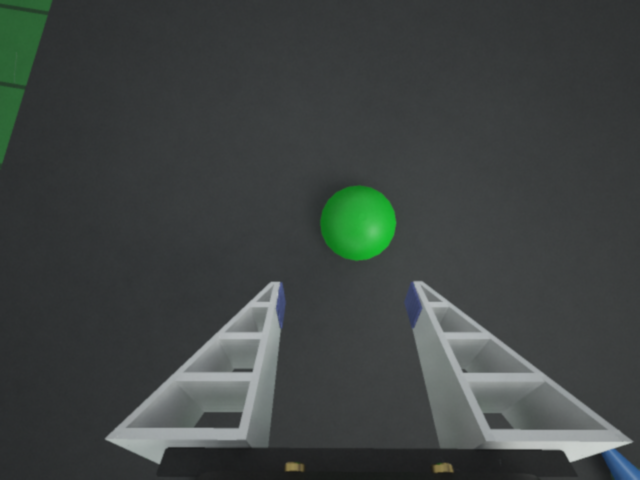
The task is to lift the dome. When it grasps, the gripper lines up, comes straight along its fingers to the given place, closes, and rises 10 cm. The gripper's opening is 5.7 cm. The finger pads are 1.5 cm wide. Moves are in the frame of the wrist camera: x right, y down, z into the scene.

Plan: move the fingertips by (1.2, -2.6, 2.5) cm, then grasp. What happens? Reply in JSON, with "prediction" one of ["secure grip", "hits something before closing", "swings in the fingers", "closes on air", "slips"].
{"prediction": "slips"}

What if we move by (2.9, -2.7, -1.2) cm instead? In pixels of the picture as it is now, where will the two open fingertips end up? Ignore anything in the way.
(350, 234) and (487, 233)

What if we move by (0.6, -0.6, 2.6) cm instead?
(300, 271) and (401, 271)

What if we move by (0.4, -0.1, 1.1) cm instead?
(295, 285) and (408, 285)

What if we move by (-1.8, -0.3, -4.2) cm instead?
(205, 312) and (395, 312)

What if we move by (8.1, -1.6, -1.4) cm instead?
(477, 259) and (618, 259)

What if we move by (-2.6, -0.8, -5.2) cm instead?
(157, 301) and (375, 301)

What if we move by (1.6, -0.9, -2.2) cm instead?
(318, 281) and (470, 280)
